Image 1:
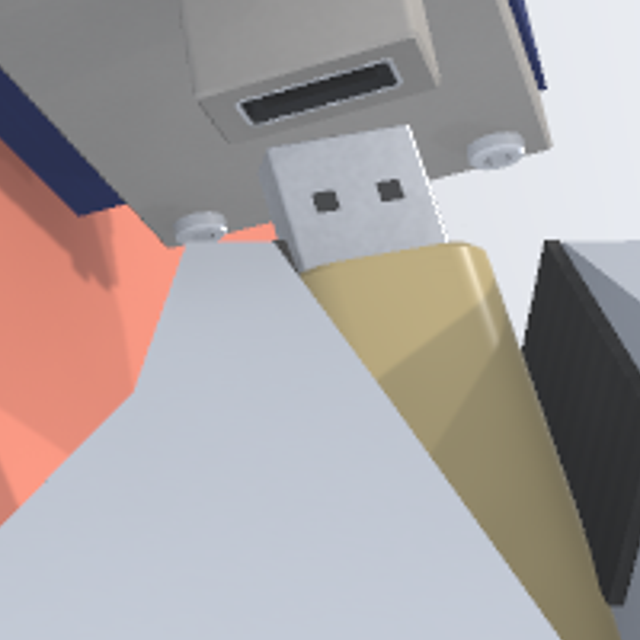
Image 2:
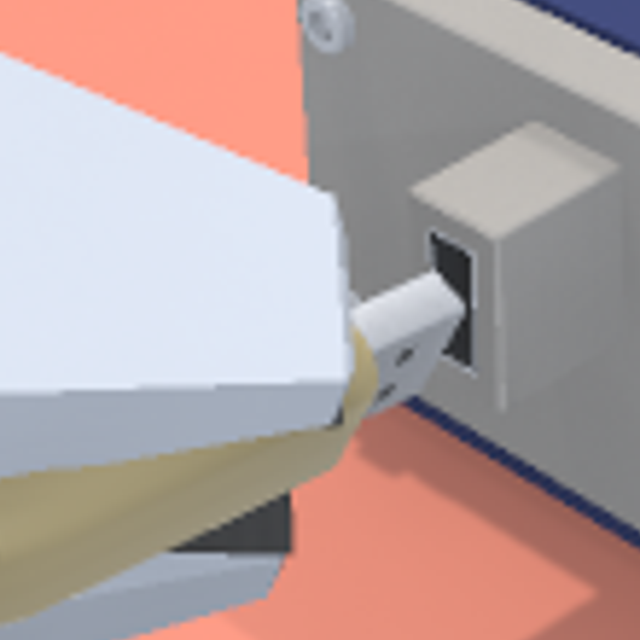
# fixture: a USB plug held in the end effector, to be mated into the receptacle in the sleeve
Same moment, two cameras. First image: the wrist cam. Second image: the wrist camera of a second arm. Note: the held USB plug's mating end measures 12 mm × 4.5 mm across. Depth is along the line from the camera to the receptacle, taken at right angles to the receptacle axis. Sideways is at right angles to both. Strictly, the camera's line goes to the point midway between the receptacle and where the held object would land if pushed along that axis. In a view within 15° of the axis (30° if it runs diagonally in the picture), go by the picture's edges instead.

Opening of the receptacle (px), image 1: (318, 93)
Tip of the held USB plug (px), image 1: (332, 147)
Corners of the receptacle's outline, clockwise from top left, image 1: (238, 103), (387, 60), (398, 84), (253, 125)
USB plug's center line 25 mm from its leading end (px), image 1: (423, 431)
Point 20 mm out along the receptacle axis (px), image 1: (364, 320)
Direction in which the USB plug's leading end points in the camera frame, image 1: [-0.19, -0.89, 0.41]
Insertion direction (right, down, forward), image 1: [-0.10, -0.92, 0.38]
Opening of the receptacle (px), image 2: (453, 302)
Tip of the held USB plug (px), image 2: (428, 331)
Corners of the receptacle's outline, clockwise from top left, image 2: (431, 231), (471, 253), (475, 372), (436, 349)
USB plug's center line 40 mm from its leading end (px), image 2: (53, 507)
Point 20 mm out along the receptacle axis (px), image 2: (276, 404)
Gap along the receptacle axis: 4 mm
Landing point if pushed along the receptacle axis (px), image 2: (465, 309)
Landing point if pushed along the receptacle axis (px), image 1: (322, 100)
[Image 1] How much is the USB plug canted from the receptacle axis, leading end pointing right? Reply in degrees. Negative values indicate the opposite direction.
-6
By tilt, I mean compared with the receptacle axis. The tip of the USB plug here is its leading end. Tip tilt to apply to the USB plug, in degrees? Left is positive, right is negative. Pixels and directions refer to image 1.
-6°
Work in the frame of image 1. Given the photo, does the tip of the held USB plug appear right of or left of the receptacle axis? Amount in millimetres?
0 mm
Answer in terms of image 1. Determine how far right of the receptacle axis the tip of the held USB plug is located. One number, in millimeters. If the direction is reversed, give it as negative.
0
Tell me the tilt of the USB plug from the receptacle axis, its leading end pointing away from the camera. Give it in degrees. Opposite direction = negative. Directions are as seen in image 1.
+1
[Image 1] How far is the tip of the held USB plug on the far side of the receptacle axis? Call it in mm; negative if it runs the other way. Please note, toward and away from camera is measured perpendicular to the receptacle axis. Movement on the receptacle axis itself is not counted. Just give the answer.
+1
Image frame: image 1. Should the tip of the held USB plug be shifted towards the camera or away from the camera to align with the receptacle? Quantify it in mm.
Towards, 1 mm
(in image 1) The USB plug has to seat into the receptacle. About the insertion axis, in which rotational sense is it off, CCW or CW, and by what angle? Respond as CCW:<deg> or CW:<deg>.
CW:25
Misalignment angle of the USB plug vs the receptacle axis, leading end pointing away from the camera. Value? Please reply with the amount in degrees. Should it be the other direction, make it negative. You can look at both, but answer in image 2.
+4
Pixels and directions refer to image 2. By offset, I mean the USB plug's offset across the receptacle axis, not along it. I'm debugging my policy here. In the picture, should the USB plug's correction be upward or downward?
Upward
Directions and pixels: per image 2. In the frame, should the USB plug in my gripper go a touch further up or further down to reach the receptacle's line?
up
